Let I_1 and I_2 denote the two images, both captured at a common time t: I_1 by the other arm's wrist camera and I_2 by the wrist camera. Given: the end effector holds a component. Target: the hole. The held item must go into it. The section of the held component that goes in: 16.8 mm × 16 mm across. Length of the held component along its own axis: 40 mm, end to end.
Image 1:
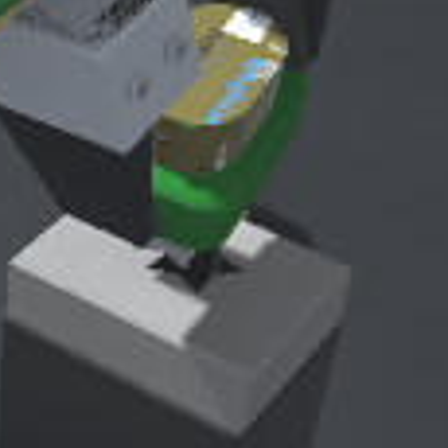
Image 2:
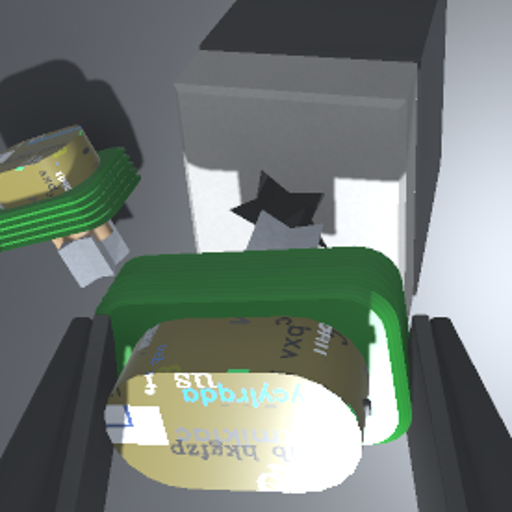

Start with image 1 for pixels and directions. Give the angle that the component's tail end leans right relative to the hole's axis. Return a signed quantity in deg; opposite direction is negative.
3
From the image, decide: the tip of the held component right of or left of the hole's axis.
left
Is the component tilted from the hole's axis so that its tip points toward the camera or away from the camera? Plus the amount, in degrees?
away, 7°
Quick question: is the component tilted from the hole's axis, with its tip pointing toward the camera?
no
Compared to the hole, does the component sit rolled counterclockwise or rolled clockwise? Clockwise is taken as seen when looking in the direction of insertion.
counterclockwise
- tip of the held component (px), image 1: [175, 236]
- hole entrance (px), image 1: [193, 259]
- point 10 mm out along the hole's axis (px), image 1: [200, 216]
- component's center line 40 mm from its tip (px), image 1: [212, 63]
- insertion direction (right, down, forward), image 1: [-0.01, 0.77, 0.64]
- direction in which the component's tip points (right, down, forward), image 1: [-0.03, 0.68, 0.73]
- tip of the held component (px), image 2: [286, 251]
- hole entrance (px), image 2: [281, 215]
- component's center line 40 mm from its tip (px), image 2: [230, 431]
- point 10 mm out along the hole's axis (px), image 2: [265, 252]
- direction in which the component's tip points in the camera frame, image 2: [0.20, -0.39, 0.90]
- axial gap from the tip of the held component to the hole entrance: 5.2 mm
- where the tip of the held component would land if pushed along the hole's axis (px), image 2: [294, 232]
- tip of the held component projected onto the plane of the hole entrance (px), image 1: [172, 258]
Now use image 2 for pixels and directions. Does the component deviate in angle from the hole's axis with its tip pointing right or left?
left
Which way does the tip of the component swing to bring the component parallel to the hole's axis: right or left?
right
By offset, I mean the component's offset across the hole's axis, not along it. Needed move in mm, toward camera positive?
2.2 mm
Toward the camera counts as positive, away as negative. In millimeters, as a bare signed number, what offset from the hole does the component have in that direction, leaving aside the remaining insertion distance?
-2.2
